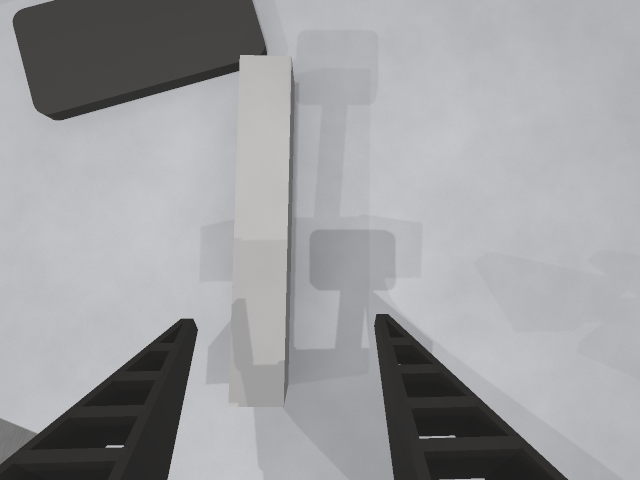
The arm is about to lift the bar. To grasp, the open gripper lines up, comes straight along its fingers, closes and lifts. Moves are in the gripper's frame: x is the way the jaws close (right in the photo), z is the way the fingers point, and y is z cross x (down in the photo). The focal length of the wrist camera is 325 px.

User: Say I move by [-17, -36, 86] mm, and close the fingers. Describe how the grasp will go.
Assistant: The fingers miss it, and close on air.

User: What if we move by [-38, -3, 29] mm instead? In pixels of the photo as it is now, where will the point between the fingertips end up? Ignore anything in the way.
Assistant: [194, 258]

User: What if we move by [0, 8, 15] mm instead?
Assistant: [289, 302]

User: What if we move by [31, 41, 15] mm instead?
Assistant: [361, 344]

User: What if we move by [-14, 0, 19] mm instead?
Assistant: [251, 281]

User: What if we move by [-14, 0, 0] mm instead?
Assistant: [244, 323]

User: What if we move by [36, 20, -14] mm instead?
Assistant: [389, 387]

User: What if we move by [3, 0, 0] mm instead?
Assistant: [295, 321]

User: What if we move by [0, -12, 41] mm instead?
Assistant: [289, 219]
